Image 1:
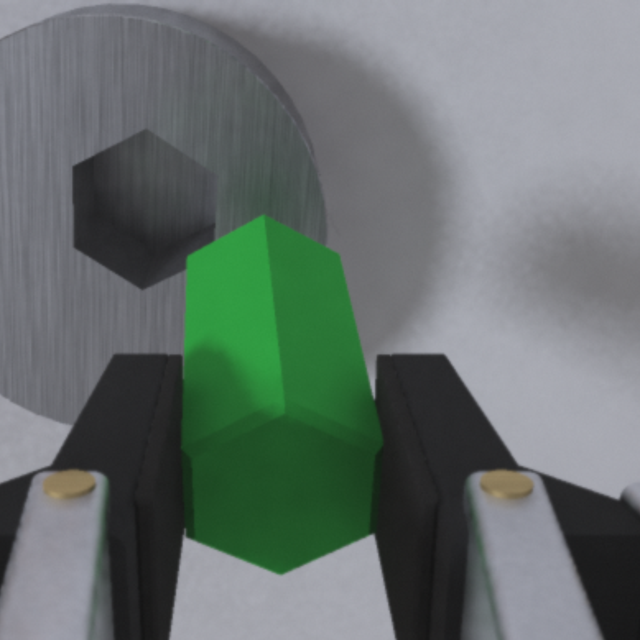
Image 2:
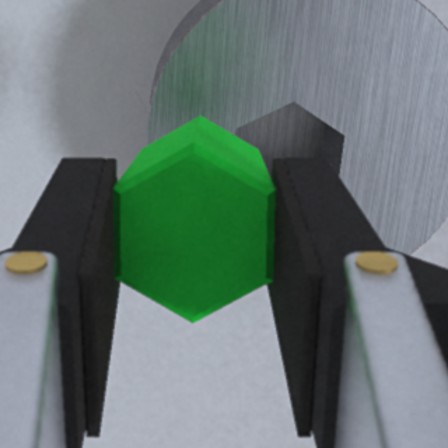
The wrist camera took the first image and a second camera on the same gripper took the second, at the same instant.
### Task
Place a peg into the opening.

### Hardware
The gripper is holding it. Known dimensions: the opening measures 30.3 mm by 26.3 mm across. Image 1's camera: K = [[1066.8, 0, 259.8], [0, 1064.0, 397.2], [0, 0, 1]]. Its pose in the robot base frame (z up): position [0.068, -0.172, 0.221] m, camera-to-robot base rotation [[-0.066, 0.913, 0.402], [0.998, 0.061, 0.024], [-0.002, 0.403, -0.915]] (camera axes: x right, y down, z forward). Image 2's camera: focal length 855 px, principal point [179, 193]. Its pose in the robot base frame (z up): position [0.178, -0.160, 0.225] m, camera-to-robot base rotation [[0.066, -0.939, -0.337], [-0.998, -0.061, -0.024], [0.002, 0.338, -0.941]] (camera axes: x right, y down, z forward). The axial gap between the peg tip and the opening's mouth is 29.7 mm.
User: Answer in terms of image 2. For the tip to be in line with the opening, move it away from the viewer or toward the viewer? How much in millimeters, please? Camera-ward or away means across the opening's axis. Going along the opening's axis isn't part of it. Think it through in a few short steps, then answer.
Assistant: Image 2: tip at [200, 181], opening at [287, 162]
Image 1: tip at [263, 290], opening at [144, 211]
Let g be the gap along the axis, d the offset away from image 2's camera, and s the offset to the right in image 2
s ≈ -19.8 mm
In image 2 it looks -3.0 mm out along the axis: 0.33 g + 0.93 d + 0.14 s = -3.0
In image 1 it looks 3.8 mm out along the axis: 0.26 g - 0.75 d + 0.61 s = 3.8
Solving: g = 29.8 mm, d = -10.8 mm
Answer: 10.8 mm away
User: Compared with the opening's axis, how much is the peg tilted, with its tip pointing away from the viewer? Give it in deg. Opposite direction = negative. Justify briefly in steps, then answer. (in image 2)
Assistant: If it were straight, the peg would be seen about 19° from end-on
It's seen about 9° from end-on
Its back end leans 19 - 9 = 10° toward the viewer, so its tip points away from the viewer
Answer: 10
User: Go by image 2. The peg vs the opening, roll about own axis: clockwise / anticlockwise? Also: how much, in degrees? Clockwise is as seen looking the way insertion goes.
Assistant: 4 degrees anticlockwise
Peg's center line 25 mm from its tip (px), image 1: [271, 374]
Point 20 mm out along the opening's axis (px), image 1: [132, 241]
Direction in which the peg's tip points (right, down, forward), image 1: [-0.04, -0.56, 0.83]
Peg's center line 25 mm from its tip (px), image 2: [197, 202]
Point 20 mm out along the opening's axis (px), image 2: [298, 190]
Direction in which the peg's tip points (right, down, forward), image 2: [0.04, -0.17, 0.99]
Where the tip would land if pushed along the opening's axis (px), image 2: [196, 141]
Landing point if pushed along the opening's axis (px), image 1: [263, 240]
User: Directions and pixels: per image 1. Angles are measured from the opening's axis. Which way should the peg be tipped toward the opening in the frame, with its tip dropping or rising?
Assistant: dropping
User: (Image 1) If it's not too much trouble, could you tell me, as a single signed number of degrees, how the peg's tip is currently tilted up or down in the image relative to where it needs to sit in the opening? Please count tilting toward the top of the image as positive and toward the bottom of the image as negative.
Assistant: +10°
